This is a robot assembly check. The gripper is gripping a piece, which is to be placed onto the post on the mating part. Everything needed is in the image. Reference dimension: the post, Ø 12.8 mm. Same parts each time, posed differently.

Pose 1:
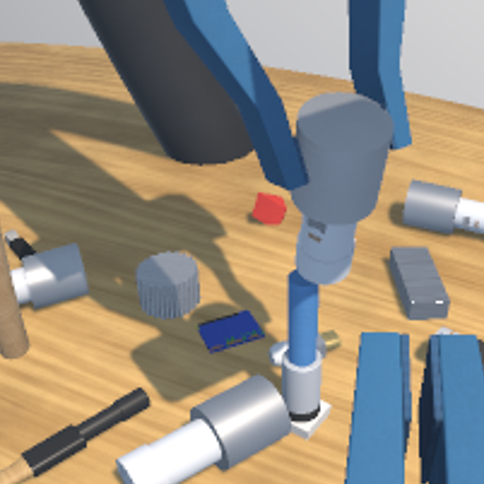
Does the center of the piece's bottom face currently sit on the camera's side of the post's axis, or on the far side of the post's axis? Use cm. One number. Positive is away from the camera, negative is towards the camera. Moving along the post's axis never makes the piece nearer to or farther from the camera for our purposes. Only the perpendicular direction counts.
0.52
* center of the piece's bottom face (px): (323, 262)

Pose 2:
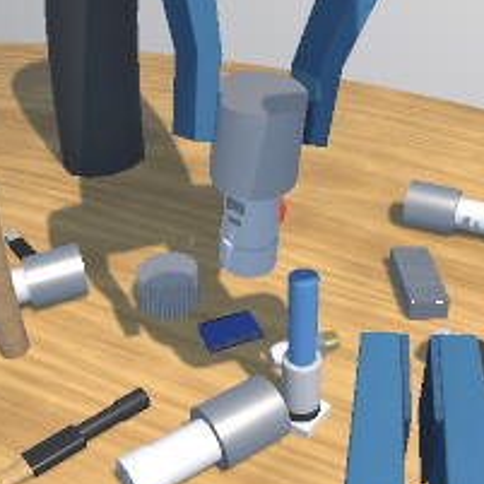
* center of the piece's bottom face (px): (248, 258)

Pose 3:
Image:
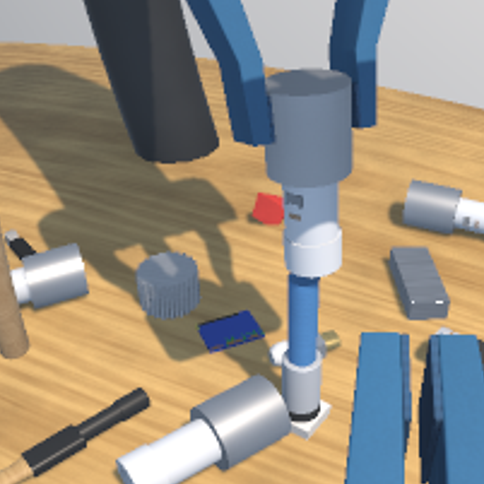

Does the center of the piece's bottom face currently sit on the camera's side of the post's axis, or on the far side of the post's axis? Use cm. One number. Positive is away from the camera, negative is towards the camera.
0.08
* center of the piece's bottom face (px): (313, 262)

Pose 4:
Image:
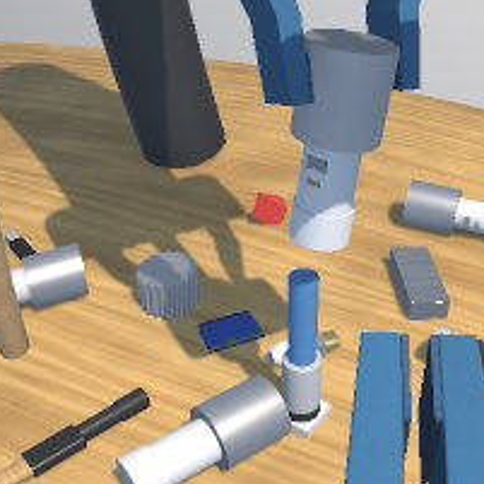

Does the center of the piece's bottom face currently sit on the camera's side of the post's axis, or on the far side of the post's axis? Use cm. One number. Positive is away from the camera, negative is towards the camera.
-0.83
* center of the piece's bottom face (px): (318, 235)

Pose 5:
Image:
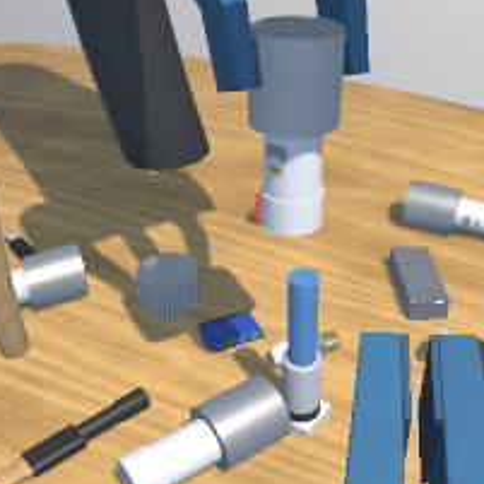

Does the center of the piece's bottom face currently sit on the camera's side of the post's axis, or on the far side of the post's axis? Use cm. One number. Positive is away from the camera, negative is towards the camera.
-0.26
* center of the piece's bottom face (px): (291, 220)

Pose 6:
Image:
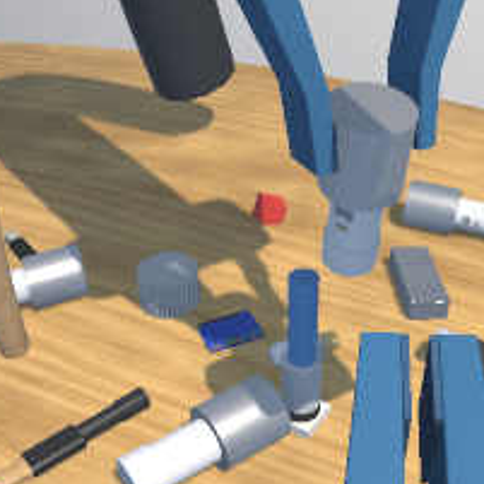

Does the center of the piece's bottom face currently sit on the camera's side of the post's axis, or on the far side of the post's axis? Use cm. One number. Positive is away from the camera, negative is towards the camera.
1.00
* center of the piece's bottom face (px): (349, 256)

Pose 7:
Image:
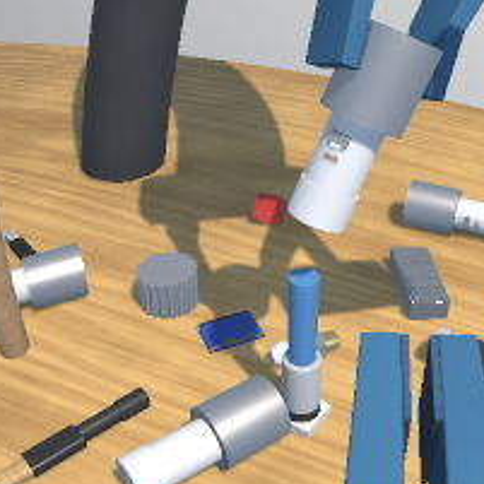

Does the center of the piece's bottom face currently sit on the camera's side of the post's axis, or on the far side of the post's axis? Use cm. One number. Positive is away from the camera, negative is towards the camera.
-0.60
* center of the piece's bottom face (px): (315, 218)

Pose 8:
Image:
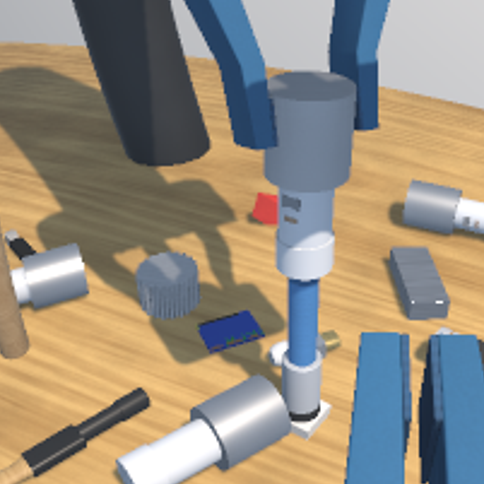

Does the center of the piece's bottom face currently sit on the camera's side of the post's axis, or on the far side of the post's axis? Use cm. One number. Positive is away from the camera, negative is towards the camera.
0.00
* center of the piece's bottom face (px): (304, 263)
